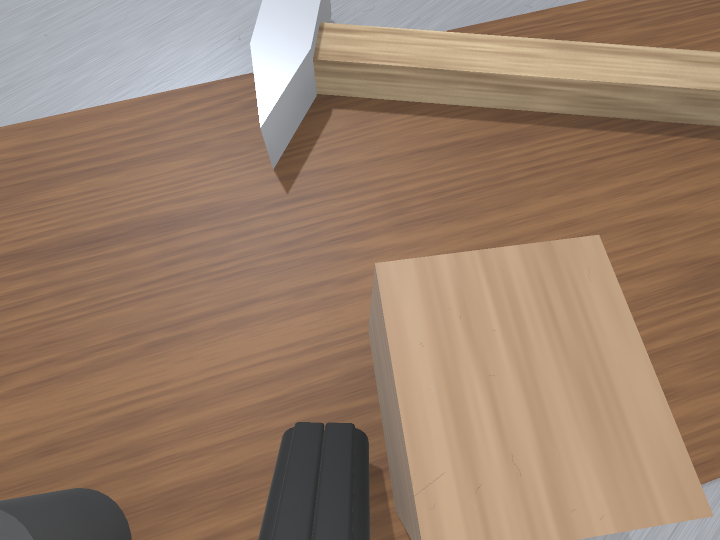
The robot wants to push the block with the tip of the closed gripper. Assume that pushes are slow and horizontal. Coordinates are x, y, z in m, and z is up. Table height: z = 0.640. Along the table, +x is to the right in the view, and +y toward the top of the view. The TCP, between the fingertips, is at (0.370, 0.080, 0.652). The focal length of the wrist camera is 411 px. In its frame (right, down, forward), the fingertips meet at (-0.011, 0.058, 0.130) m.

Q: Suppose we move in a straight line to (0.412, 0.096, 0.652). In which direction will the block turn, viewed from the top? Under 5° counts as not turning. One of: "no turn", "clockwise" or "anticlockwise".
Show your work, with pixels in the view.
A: The push goes from (325, 452) to (452, 401).
In the view, it goes mostly right.
The center of mass is at (483, 391). Projected to the push's height, it's at (465, 398).
The push's line passes through the center of mass.
Pushing right, through the center of mass, slides it with almost no turn.
Answer: no turn
